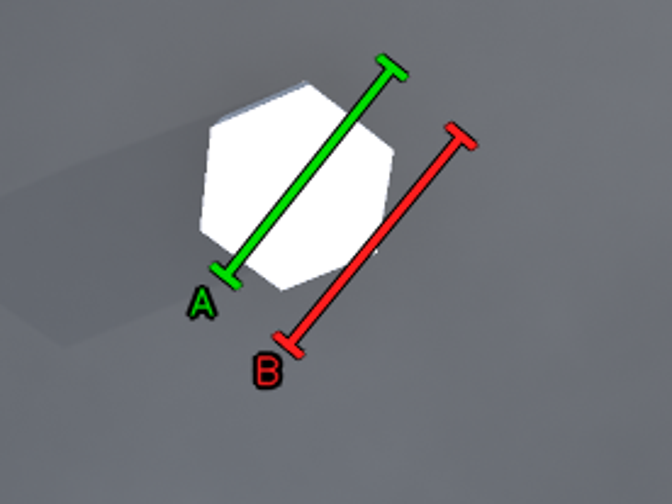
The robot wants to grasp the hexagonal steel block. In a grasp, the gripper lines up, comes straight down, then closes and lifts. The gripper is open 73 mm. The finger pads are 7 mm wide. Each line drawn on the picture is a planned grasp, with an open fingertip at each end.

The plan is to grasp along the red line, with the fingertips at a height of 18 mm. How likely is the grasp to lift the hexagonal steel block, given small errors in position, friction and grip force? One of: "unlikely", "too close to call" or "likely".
unlikely
